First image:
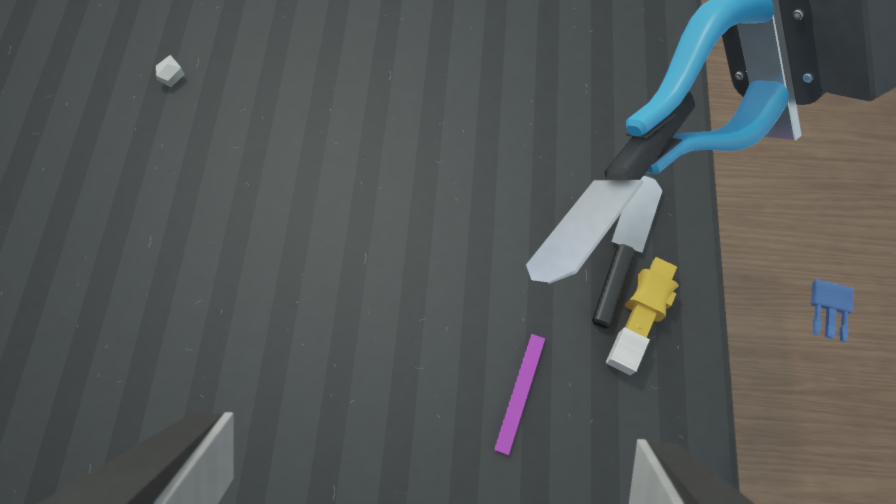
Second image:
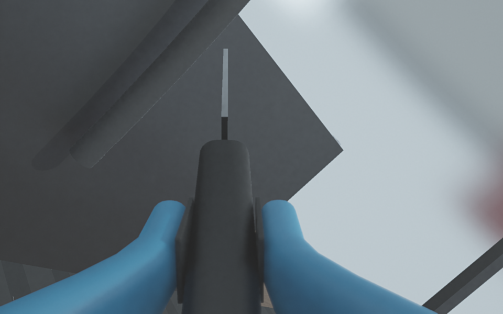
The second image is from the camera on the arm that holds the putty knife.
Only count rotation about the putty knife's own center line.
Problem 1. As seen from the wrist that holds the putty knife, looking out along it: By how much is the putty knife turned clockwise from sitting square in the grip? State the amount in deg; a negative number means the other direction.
2
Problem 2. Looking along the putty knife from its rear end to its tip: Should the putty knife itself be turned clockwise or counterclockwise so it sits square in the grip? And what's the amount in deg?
2 degrees counterclockwise
